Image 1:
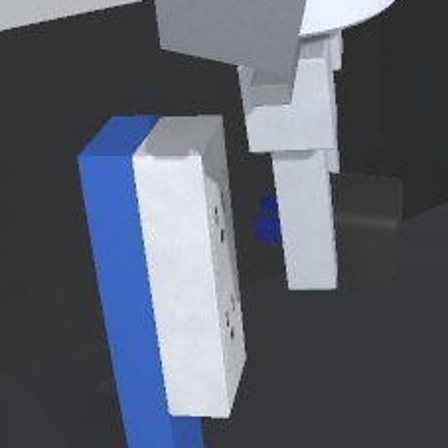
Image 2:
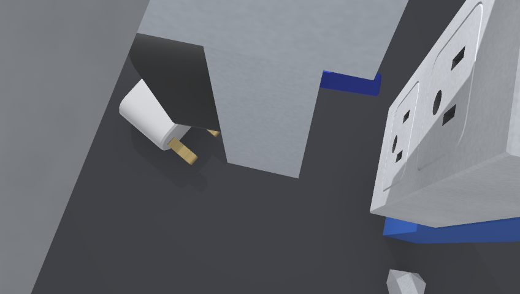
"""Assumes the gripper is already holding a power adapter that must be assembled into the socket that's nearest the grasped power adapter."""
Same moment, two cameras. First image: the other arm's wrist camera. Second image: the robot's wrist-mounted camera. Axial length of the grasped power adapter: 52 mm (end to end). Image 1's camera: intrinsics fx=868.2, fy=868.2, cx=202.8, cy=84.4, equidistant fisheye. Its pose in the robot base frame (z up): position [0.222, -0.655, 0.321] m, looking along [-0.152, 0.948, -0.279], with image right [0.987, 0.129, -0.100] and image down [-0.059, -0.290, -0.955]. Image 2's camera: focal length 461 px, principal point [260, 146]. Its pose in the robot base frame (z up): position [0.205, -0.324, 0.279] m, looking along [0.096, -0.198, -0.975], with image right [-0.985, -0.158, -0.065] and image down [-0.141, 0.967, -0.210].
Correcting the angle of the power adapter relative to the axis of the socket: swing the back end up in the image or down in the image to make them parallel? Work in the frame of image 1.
Up
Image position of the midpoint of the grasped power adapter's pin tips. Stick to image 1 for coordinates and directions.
[257, 222]
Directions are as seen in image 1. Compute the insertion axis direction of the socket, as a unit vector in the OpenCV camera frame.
[-0.97, 0.04, 0.22]
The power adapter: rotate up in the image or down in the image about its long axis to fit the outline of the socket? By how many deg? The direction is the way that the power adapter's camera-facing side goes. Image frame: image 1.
Up, 10°
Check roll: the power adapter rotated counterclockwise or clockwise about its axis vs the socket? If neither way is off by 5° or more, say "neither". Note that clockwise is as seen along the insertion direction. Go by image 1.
Counterclockwise
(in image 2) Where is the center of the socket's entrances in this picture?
[445, 94]
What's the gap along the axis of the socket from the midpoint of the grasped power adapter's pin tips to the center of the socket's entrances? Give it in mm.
14 mm
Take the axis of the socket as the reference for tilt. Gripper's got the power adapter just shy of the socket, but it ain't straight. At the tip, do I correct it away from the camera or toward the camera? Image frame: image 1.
Away
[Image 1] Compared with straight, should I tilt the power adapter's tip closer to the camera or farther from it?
Farther from the camera.
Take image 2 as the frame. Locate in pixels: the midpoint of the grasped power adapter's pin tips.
[382, 72]
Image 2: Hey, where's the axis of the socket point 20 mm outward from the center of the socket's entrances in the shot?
[354, 76]
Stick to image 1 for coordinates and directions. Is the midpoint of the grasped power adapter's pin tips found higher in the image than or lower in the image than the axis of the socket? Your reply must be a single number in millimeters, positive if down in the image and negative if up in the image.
0
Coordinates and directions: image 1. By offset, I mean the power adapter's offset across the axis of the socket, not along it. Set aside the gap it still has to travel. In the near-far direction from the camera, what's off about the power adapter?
It's too near the camera.
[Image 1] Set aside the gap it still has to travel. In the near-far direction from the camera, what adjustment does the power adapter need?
Move it farther from the camera.
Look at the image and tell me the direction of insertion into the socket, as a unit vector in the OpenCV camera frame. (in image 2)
[0.97, 0.21, -0.11]
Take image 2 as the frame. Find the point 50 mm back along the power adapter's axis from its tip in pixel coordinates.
[177, 44]
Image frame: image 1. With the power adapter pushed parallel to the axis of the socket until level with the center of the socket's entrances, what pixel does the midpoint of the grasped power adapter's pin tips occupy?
[220, 222]
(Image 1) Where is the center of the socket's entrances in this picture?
[221, 221]
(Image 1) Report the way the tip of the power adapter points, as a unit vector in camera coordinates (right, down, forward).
[-0.98, -0.08, 0.18]
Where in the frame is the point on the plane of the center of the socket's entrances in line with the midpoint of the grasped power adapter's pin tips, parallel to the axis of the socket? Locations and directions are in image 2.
[447, 85]
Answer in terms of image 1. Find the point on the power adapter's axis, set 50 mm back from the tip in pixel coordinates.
[391, 235]
